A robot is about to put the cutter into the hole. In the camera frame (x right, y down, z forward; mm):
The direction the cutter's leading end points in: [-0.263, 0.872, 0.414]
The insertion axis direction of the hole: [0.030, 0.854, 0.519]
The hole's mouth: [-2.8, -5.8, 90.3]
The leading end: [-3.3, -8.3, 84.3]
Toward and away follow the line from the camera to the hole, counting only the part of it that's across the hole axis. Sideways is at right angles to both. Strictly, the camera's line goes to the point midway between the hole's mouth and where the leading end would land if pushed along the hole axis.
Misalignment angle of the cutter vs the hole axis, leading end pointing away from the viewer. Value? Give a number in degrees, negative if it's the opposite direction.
-5

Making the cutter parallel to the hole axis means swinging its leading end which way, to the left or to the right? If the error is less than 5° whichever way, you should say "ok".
right

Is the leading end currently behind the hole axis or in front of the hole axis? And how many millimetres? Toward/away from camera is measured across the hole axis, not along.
3.8 mm in front

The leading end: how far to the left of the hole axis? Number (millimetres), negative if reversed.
+0.6
